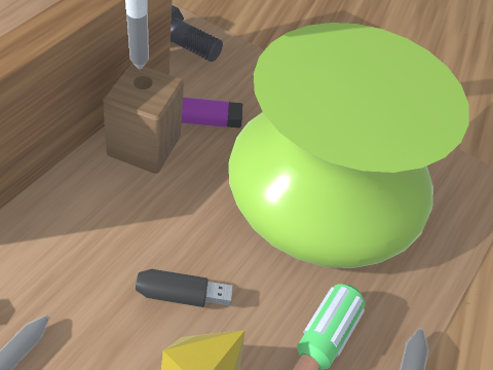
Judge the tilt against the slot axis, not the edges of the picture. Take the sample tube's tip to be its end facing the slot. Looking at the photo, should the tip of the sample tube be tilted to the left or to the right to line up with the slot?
To the left.
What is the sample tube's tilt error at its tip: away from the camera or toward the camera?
The tip is off by 12° away from the camera.
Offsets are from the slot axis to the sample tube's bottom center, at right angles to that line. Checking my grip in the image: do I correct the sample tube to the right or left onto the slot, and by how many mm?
Right, 1.6 mm
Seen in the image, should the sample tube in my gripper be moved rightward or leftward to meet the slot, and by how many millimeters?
Rightward, 1.6 mm
